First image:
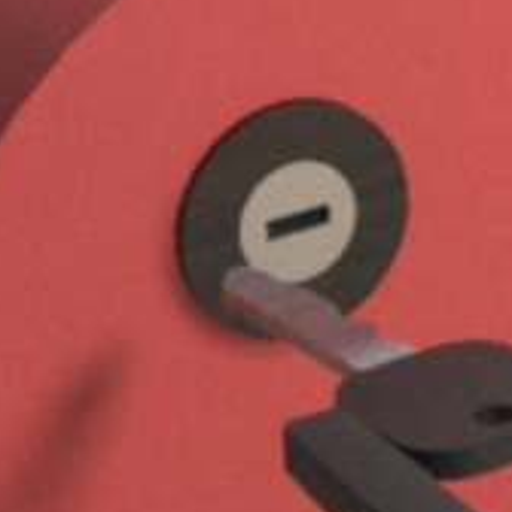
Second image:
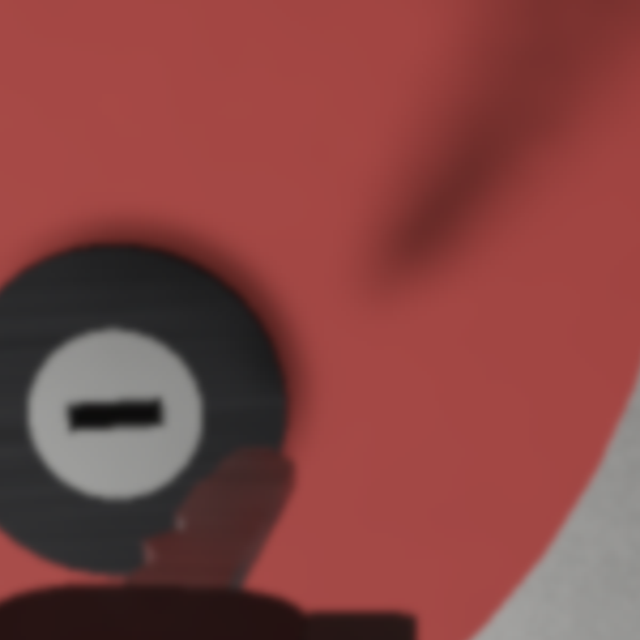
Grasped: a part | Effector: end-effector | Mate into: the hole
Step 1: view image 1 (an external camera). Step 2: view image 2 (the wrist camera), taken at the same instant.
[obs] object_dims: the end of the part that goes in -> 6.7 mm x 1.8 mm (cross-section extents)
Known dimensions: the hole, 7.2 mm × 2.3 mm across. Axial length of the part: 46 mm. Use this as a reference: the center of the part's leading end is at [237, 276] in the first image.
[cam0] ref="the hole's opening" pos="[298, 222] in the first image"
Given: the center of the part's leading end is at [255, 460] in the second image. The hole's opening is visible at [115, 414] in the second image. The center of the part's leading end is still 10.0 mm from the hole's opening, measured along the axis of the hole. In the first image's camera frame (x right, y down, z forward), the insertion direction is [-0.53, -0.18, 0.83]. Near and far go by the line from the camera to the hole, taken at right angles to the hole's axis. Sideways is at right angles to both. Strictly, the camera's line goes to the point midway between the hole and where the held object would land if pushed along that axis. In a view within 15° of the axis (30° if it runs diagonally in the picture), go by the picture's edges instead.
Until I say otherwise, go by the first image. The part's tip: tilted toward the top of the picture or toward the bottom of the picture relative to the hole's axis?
Down
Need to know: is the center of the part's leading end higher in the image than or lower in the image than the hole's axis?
Lower
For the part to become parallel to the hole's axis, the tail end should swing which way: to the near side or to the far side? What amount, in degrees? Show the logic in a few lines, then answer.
If it were straight, the part would be seen about 32° from end-on
It's seen about 36° from end-on
Its tail end leans 36 - 32 = 4° to the far side, so its tip points to the near side
So: Near side, 4°
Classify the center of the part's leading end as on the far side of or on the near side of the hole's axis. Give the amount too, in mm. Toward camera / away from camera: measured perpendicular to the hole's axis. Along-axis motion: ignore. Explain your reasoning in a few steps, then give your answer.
The first image: tip at [237, 276], hole at [298, 222]
The second image: tip at [255, 460], hole at [115, 414]
Let g be the gap along the axis, d the offset away from the first image's camera, and s the offset downward in the first image
s ≈ 7.8 mm
In the first image it looks -1.6 mm out along the axis: 0.53 g + 0.85 d - 0.02 s = -1.6
In the second image it looks 10.1 mm across the axis (right is positive): -0.94 d + 0.35 s = 10.1
Solving: g = 9.8 mm, d = -7.8 mm
So: Near side, 7.8 mm
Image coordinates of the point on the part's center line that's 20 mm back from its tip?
[349, 343]
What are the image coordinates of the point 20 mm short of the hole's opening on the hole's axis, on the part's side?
[388, 287]
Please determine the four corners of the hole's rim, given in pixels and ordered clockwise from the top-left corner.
[264, 221], [329, 202], [331, 222], [267, 242]
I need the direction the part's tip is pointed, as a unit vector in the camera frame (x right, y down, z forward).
[-0.62, -0.17, 0.77]
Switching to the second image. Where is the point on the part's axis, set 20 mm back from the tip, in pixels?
[194, 559]
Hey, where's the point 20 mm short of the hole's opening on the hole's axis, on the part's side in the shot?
[73, 502]
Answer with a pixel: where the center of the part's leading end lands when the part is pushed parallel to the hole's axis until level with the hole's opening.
[265, 418]
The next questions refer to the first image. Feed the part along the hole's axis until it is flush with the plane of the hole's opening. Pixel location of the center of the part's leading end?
[196, 243]
